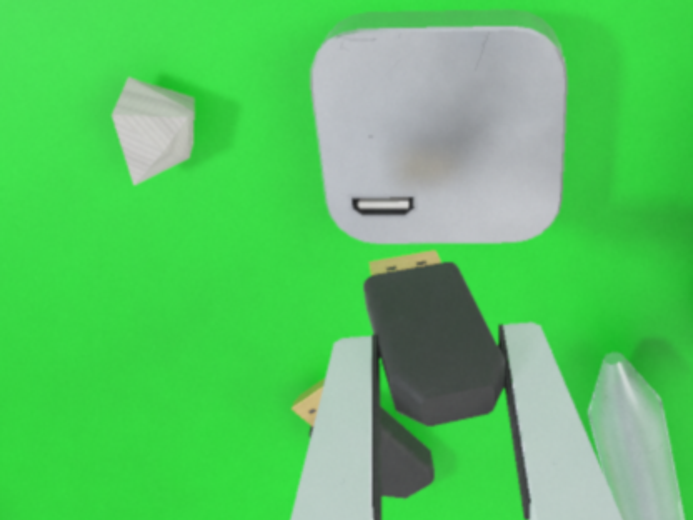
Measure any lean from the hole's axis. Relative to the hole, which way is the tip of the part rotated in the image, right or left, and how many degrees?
Left, 16 degrees
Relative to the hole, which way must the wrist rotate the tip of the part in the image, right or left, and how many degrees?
Right, 16 degrees
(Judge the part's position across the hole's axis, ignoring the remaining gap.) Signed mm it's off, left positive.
-6.8 mm
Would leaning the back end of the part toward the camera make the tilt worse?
Yes
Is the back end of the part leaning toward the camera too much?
Yes
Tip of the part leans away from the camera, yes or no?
Yes
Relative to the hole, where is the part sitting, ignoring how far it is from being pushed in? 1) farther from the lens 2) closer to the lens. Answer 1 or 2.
1
